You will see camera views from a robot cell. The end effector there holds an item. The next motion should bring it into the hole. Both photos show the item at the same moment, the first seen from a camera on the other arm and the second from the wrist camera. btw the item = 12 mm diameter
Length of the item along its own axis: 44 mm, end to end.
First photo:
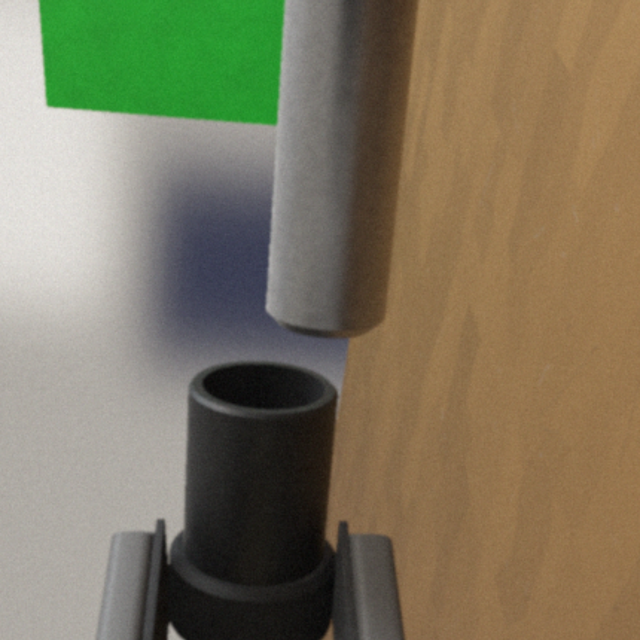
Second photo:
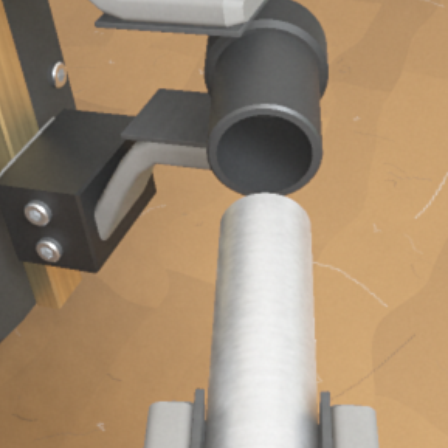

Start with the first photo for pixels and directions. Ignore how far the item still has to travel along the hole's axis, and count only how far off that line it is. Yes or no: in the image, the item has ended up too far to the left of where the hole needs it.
No
